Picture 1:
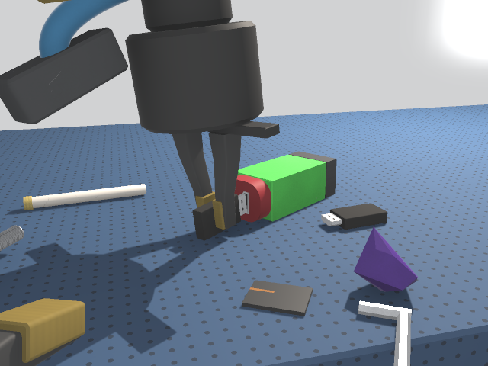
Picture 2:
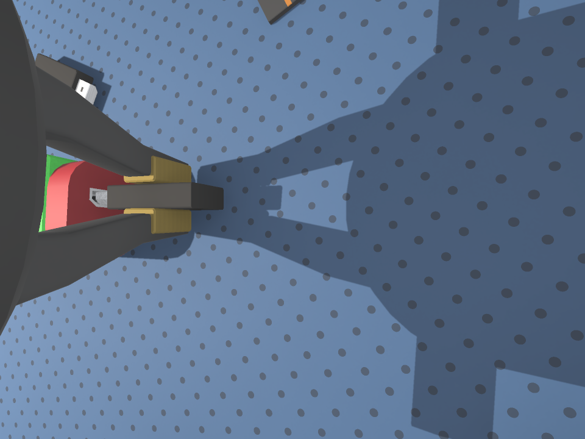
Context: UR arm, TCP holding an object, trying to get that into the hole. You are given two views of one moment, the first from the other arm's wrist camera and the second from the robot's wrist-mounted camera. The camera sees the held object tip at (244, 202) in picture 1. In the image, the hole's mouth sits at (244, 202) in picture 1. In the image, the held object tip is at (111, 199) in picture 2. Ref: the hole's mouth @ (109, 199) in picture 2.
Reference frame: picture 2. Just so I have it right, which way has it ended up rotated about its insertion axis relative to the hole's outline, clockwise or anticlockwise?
Anticlockwise
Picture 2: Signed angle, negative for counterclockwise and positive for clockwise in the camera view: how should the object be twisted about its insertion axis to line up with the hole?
3.0°
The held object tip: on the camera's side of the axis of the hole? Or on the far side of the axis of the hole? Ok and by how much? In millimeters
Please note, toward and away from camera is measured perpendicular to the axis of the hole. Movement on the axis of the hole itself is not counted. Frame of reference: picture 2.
0 mm
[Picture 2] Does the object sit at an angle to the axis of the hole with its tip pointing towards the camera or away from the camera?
Towards
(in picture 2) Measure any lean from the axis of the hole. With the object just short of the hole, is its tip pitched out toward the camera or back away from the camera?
Out toward the camera
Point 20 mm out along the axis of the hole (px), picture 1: (225, 209)
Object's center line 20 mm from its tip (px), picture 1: (224, 212)
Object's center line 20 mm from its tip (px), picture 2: (152, 198)
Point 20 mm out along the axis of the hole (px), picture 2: (147, 197)
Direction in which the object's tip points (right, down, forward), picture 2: [-0.96, 0.00, 0.29]
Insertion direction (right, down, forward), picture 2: [-0.93, 0.01, 0.38]
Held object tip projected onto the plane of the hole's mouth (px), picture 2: (109, 199)
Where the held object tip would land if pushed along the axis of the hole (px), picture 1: (244, 202)
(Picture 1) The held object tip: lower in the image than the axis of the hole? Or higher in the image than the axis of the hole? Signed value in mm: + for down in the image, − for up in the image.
0
